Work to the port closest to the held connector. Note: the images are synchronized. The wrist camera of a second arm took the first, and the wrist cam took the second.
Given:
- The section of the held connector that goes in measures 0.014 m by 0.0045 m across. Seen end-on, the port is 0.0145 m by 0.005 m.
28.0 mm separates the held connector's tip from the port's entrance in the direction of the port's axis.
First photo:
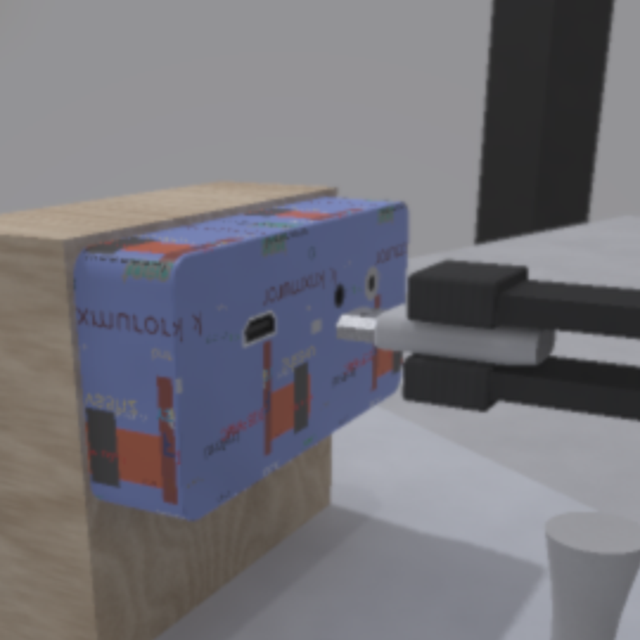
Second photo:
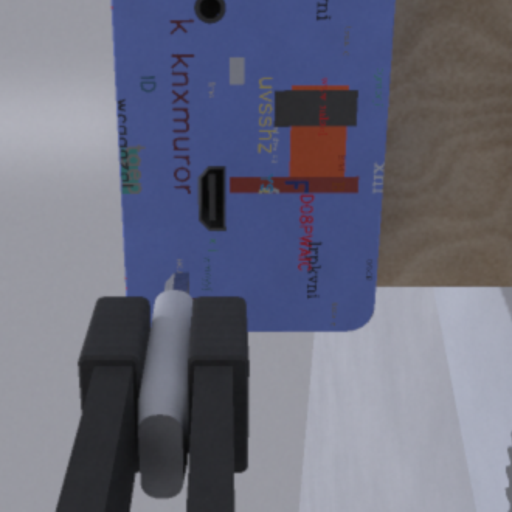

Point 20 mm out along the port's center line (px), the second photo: (210, 237)
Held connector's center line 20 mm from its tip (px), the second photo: (171, 365)
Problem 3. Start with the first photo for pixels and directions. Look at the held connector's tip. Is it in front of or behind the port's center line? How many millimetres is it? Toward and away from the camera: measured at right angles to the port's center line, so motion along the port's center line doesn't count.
11.5 mm in front
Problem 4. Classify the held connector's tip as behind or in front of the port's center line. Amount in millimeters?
11.5 mm in front
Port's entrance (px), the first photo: (260, 327)
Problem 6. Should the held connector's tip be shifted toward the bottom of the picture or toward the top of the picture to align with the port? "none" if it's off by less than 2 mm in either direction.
Down
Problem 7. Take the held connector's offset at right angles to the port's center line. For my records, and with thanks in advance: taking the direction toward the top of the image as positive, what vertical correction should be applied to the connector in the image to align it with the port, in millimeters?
-3.7 mm
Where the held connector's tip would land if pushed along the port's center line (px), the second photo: (184, 240)
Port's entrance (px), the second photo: (212, 199)
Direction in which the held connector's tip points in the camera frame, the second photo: [0.00, -0.32, 0.95]
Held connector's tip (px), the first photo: (350, 321)
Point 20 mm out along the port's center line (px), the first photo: (336, 336)
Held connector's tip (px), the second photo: (177, 303)
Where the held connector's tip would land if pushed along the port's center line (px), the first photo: (237, 308)
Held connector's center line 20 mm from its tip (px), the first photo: (439, 331)
